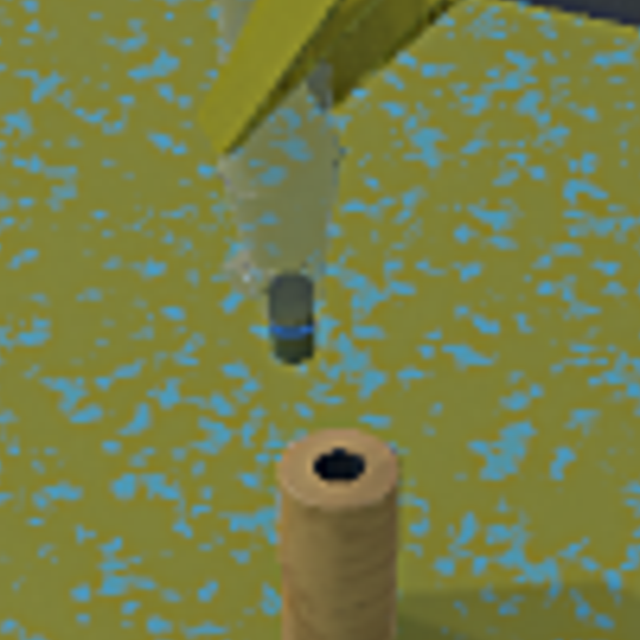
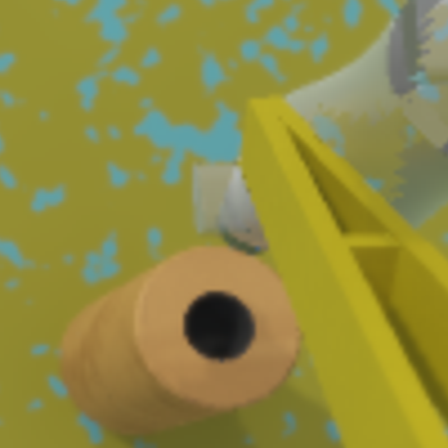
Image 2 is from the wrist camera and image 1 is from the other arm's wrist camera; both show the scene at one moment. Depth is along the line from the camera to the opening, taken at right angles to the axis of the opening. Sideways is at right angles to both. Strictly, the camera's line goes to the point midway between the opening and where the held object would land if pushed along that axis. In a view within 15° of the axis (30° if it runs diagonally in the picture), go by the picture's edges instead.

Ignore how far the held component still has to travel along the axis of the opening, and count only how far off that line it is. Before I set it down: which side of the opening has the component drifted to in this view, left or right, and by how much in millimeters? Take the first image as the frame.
Left, 5.8 millimeters

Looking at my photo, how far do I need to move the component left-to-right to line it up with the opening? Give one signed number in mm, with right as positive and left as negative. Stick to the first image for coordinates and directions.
+5.8 mm

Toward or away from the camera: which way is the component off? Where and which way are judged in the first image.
Away from the camera

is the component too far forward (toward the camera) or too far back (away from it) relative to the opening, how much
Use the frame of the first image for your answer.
too far back, 4.5 mm

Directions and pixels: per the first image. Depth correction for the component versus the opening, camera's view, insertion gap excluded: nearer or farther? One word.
nearer

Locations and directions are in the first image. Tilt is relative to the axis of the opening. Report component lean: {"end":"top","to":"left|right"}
{"end":"top","to":"left"}

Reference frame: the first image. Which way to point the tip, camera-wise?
Toward the camera.
